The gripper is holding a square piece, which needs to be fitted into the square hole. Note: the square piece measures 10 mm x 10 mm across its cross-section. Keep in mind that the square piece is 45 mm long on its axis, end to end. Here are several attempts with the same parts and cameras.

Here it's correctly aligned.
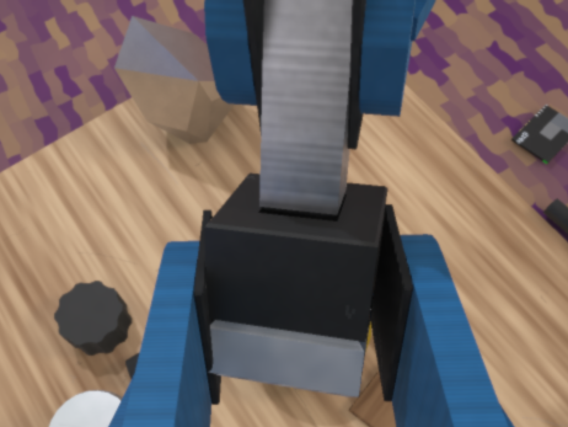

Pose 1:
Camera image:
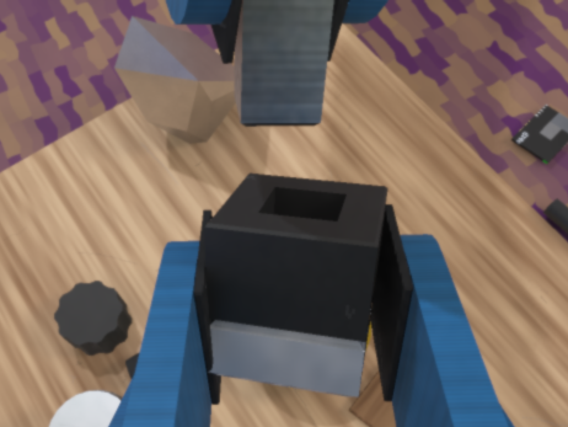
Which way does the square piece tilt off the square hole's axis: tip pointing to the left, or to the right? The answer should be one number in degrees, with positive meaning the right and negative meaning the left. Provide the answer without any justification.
-2

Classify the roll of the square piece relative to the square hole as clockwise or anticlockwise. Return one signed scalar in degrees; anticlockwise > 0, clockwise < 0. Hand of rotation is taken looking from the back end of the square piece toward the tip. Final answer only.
20

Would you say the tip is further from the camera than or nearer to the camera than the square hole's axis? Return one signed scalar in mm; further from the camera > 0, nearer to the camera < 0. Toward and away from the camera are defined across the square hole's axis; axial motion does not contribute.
3.0

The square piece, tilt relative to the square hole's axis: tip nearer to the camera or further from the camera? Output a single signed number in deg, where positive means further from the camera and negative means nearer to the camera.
8

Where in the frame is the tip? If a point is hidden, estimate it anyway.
(275, 113)

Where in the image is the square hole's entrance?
(304, 203)

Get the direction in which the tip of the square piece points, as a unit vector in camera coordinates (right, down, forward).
[-0.04, 0.79, 0.61]

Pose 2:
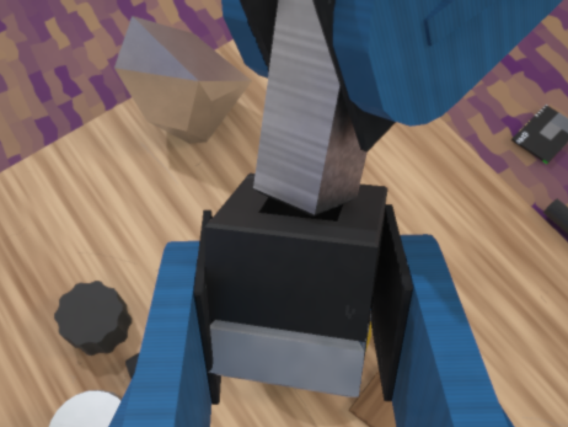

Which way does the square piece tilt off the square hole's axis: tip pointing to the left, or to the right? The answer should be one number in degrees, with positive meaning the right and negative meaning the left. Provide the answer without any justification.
-6

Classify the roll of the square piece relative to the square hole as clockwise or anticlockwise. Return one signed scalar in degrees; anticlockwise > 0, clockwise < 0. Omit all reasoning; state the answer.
-26

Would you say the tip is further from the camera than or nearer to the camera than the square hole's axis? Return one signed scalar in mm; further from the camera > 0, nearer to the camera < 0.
-0.1

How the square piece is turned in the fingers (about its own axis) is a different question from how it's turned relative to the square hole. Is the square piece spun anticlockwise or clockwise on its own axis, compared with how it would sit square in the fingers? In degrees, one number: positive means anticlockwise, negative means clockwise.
10

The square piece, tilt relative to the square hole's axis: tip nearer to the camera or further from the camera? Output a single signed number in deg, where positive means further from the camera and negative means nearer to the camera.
1

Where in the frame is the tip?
(304, 197)

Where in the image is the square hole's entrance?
(304, 203)

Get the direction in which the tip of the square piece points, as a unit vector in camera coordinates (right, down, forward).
[-0.13, 0.85, 0.51]

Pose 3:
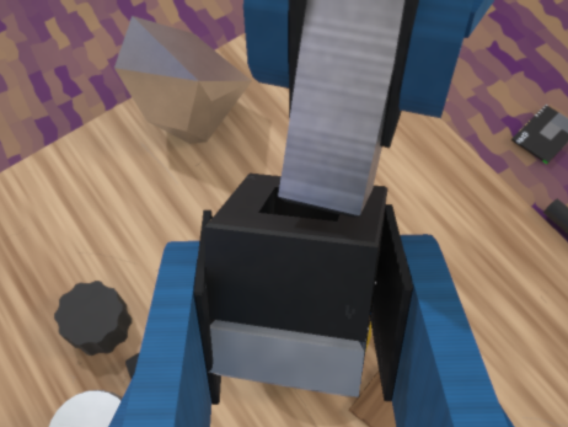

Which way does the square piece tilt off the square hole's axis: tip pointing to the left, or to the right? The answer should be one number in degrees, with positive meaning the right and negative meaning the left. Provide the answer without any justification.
-6

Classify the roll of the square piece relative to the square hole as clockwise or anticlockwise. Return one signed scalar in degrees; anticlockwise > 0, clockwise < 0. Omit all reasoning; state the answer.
-4

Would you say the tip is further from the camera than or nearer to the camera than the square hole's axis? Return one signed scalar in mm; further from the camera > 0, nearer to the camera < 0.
-4.4

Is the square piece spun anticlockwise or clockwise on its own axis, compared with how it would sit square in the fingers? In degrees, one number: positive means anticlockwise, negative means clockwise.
0

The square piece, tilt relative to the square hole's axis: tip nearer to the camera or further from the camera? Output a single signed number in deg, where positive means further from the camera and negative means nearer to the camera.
1

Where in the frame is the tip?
(326, 197)

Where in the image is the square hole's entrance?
(304, 203)

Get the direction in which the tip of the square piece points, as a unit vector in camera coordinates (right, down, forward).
[-0.12, 0.85, 0.51]

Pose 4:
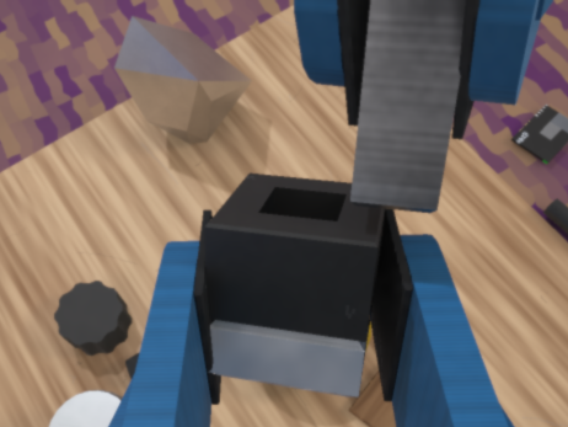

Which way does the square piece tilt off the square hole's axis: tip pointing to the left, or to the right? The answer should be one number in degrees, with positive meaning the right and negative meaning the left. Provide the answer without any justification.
0

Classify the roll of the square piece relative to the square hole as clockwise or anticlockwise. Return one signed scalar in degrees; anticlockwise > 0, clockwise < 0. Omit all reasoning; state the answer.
0

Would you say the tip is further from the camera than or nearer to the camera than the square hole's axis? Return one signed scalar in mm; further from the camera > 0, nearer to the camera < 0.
-4.0

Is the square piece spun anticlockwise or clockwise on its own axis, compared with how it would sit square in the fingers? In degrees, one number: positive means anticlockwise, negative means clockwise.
11

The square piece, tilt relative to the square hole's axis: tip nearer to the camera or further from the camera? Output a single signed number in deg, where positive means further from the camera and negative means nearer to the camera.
-3

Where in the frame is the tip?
(394, 198)

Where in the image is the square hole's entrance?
(304, 203)

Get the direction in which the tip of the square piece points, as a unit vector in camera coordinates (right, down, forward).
[-0.03, 0.89, 0.45]
